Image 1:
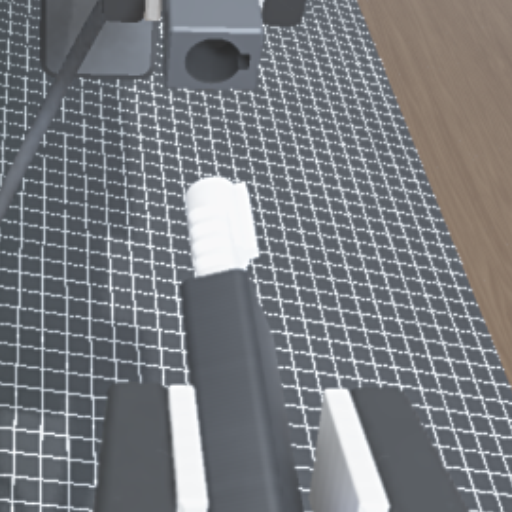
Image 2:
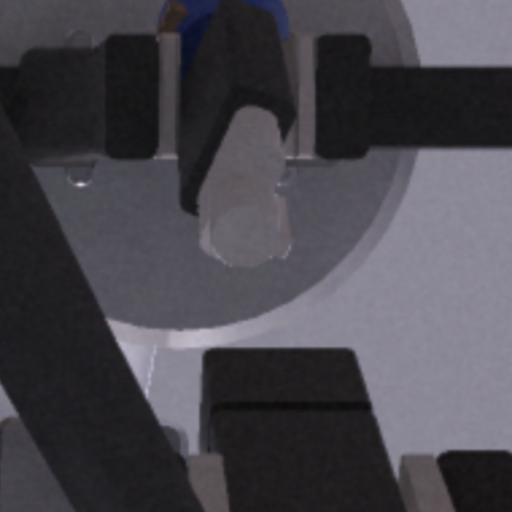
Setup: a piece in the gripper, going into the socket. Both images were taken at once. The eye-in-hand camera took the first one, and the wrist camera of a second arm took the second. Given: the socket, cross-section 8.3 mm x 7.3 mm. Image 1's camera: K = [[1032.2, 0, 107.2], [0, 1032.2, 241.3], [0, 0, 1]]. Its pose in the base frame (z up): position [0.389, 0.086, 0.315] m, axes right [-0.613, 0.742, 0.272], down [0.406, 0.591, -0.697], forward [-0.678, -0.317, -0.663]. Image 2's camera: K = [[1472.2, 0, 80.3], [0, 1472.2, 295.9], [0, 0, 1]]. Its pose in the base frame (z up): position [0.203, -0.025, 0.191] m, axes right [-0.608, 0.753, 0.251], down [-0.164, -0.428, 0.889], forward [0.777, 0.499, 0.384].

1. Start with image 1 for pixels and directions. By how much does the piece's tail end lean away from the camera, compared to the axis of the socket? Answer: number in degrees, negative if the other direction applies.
0.6

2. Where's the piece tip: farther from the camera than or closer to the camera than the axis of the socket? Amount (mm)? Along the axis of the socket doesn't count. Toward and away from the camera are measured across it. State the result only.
farther, 4.9 mm

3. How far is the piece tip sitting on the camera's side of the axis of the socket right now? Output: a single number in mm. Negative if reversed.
-4.9

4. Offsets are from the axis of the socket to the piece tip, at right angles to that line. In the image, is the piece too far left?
Yes

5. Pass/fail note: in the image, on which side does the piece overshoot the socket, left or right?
Left

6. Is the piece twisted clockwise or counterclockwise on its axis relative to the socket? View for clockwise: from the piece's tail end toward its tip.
counterclockwise

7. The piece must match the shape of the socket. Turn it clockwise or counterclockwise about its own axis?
clockwise

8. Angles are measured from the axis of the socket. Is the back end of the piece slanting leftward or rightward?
It slants rightward.

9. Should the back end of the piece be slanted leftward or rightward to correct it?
It should be slanted leftward.
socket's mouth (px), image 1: (213, 61)
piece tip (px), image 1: (211, 195)
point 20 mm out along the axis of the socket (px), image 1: (222, 171)
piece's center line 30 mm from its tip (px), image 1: (242, 412)
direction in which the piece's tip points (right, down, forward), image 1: [-0.04, -0.75, 0.66]
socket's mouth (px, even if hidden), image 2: (275, 399)
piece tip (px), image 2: (245, 237)
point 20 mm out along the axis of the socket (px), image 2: (249, 281)
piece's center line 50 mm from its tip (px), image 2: (224, 50)
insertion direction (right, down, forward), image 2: [0.00, 0.47, -0.88]
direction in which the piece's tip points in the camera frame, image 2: [-0.05, 0.48, -0.88]
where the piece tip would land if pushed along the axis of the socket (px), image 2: (269, 343)
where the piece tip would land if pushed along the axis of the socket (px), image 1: (203, 92)
